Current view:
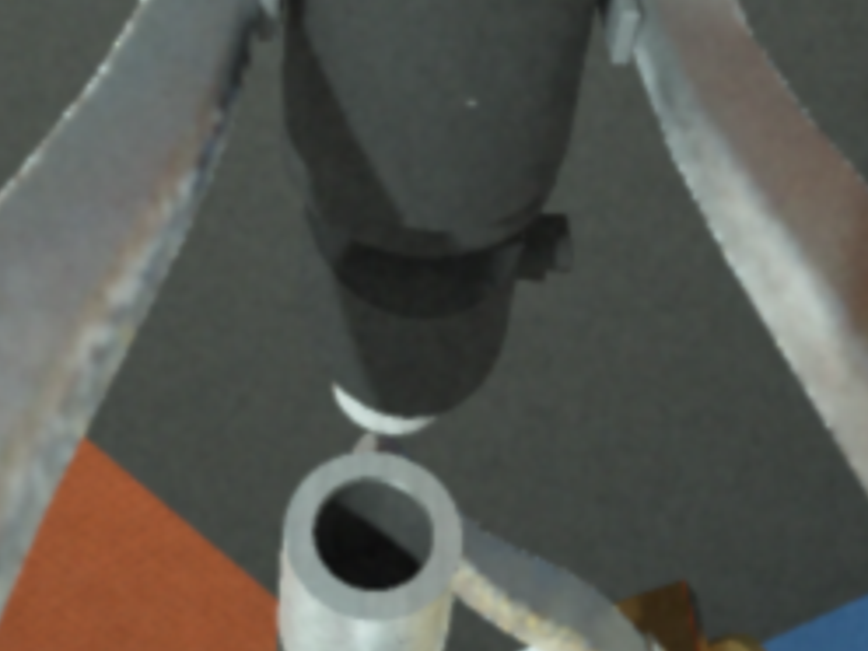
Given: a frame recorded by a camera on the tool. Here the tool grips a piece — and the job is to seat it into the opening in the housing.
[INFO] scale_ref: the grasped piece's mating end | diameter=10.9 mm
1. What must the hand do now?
It's lined up and straight, so slide it straight in.
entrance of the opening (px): (373, 531)
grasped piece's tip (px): (391, 384)
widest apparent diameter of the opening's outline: 115 px
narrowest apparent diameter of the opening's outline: 108 px
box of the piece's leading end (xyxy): [335, 339, 446, 433]
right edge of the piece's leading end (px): (446, 392)
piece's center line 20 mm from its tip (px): (410, 227)
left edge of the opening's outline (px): (316, 523)
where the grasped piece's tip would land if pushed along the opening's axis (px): (373, 531)
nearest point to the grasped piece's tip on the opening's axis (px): (391, 384)
